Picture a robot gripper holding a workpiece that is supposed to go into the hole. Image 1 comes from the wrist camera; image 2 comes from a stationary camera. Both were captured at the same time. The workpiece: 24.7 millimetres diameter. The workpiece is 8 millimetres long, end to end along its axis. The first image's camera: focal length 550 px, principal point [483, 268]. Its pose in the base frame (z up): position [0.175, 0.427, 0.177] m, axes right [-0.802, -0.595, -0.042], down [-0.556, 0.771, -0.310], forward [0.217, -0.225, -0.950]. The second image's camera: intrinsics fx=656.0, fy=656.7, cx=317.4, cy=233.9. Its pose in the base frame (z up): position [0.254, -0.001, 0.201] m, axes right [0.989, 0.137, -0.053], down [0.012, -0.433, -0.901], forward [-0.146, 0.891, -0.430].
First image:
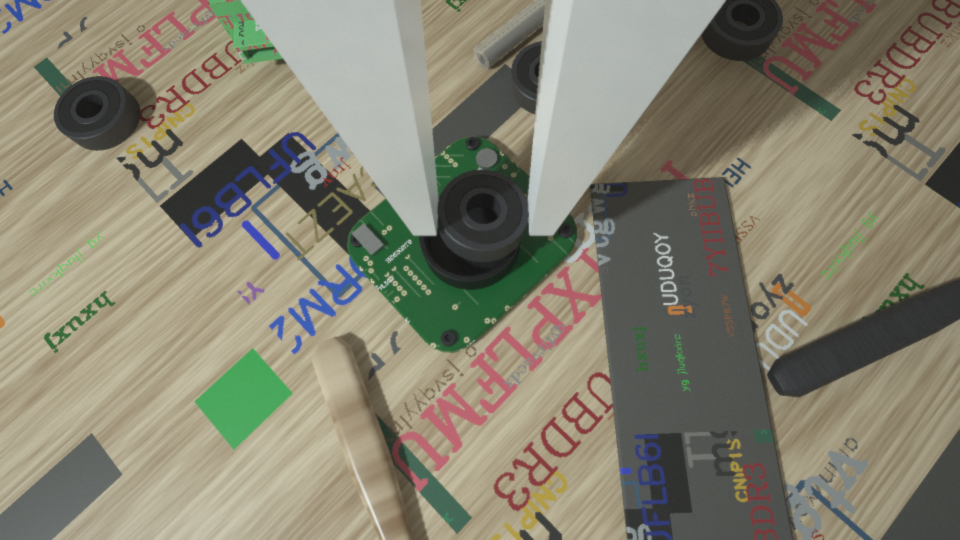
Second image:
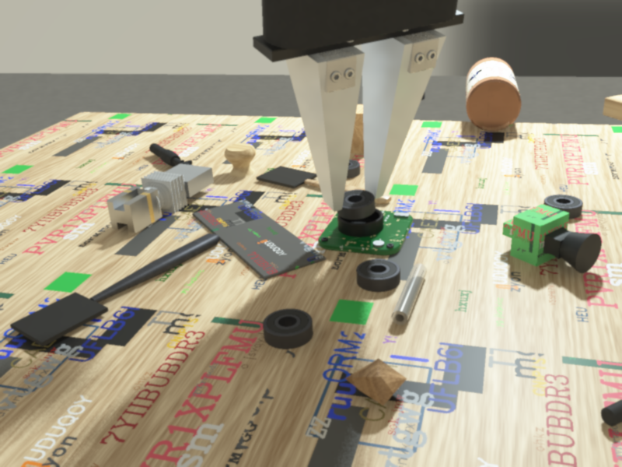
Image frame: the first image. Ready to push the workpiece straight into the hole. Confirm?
No. Tilt the workpiece's upper end 7° to the left and 3° nearer to the camera, pivoting on its leading end. Move the workpiece 3.9 mm to the left and 0.6 mm nearer to the camera. Then slide it straight in.
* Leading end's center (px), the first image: [481, 221]
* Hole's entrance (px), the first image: [469, 232]
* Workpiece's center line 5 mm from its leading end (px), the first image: [482, 213]
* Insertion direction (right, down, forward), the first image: [0.04, 0.31, 0.95]
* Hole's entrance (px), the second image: [360, 214]
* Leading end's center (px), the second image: [356, 209]
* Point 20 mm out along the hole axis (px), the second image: [359, 185]
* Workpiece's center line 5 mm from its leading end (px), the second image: [355, 202]
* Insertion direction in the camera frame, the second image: [0.05, 0.90, 0.43]
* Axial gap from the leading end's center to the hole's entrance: 5.1 mm
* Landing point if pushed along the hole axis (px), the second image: [356, 216]
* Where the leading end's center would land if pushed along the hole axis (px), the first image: [482, 228]

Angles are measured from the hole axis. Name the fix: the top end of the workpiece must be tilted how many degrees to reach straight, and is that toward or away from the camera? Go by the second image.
7 degrees away from the camera
